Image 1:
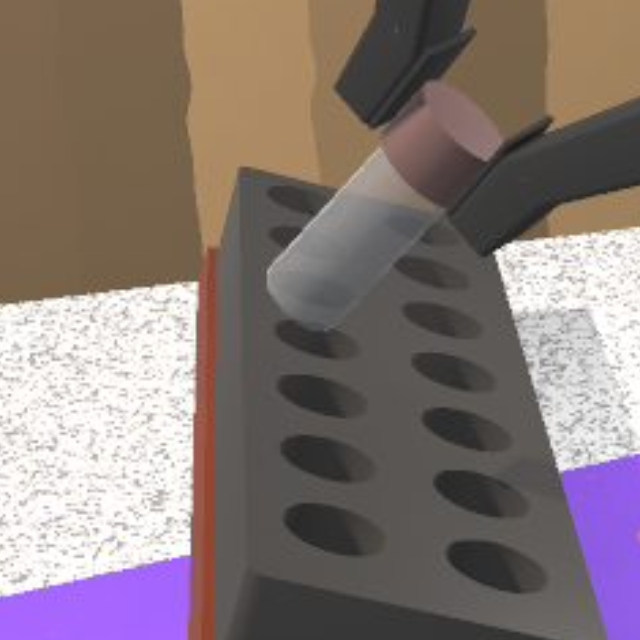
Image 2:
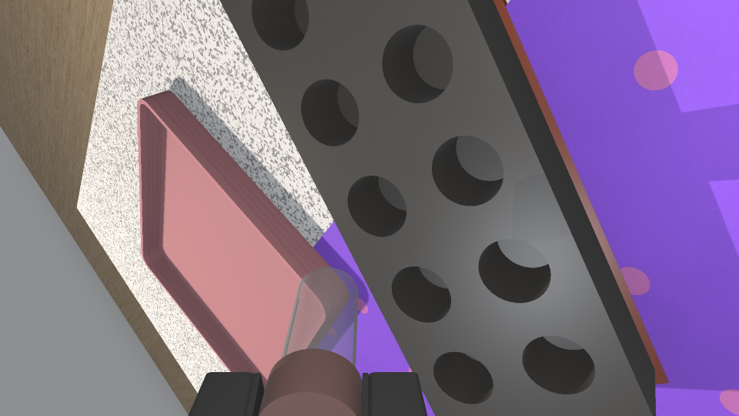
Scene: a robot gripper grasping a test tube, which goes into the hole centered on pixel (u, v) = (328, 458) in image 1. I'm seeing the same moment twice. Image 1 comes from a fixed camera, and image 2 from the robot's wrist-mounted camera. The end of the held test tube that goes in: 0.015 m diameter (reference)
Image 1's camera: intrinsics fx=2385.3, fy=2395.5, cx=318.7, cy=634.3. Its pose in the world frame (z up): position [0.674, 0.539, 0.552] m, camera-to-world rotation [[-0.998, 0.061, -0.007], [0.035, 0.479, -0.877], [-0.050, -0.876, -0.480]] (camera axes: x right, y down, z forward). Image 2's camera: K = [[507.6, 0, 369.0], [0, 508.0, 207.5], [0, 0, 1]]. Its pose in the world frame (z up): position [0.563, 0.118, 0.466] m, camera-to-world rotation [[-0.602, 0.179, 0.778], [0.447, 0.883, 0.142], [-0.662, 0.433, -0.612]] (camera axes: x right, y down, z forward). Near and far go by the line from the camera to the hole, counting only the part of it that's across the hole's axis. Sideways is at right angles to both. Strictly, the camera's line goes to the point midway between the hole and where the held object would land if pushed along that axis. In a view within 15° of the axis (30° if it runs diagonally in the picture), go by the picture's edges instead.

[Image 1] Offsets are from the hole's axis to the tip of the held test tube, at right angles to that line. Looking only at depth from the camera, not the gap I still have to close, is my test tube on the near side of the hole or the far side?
It's on the far side.

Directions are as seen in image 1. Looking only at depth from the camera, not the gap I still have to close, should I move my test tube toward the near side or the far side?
Toward the near side.

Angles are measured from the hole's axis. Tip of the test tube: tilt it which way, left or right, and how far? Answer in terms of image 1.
24.8° to the right

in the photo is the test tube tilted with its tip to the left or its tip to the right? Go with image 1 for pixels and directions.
left

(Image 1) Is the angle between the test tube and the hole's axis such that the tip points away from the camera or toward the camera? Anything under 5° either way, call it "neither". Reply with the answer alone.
Away

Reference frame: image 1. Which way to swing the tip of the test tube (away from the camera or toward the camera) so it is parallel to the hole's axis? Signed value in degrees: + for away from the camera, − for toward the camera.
-9.7

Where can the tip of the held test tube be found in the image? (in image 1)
(297, 301)

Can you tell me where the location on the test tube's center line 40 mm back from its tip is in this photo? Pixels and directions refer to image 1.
(447, 140)

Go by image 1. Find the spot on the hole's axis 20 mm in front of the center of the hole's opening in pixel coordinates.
(359, 352)

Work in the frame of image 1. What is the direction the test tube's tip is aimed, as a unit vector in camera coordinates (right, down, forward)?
[-0.62, 0.58, 0.53]

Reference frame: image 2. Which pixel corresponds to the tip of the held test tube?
(328, 291)

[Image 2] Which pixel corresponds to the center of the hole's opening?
(420, 294)

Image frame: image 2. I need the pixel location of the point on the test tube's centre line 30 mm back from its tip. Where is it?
(317, 374)

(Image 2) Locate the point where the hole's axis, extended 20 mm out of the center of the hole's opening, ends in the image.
(390, 335)

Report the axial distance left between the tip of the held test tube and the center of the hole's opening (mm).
20.8 mm

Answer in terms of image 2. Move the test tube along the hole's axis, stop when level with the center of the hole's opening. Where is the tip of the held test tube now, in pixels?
(366, 255)

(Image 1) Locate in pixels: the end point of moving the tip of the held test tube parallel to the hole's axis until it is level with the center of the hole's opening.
(267, 409)

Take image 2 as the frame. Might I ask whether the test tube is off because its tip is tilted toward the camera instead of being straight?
No

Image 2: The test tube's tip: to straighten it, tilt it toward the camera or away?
Toward, by 16.2°.
